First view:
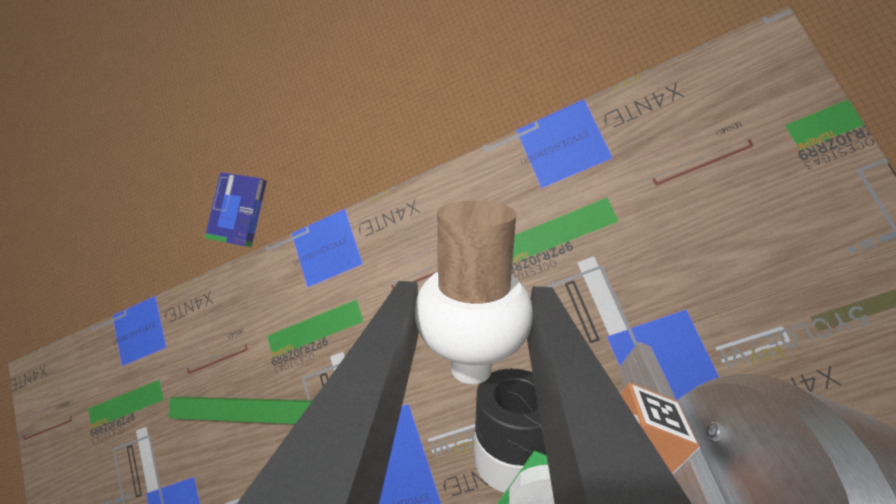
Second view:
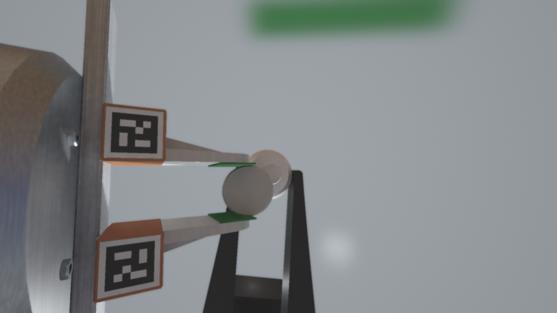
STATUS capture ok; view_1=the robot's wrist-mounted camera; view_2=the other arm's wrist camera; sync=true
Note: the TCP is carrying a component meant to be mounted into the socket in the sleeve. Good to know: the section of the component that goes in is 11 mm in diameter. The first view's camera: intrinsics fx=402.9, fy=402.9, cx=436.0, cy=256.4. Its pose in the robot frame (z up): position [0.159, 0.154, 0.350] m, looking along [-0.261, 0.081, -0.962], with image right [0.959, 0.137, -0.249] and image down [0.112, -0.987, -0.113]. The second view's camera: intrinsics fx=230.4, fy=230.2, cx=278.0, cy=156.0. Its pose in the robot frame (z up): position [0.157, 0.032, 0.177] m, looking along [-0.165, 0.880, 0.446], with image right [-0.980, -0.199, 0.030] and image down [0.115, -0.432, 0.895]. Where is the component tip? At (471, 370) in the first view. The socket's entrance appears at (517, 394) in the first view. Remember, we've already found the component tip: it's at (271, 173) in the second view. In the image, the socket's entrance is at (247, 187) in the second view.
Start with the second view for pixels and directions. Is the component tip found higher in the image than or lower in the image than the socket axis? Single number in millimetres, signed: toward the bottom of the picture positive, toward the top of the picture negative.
-7.1
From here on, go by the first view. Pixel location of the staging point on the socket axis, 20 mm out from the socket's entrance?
(524, 329)
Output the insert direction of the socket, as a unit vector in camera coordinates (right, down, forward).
[0.01, 0.91, 0.42]
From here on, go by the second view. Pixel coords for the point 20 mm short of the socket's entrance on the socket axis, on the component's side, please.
(246, 186)
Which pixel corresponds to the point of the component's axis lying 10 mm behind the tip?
(269, 174)
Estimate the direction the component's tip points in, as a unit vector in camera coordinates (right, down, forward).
[0.15, -0.09, -0.98]
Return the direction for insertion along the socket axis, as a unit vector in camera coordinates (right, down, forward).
[0.15, -0.09, -0.98]
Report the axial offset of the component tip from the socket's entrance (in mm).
0.2
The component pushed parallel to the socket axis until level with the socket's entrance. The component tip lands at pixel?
(271, 173)
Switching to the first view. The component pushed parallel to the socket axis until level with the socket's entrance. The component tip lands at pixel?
(471, 371)
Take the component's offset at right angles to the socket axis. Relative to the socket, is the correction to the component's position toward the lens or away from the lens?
Toward the lens
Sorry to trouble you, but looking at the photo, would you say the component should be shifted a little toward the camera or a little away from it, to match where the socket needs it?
toward
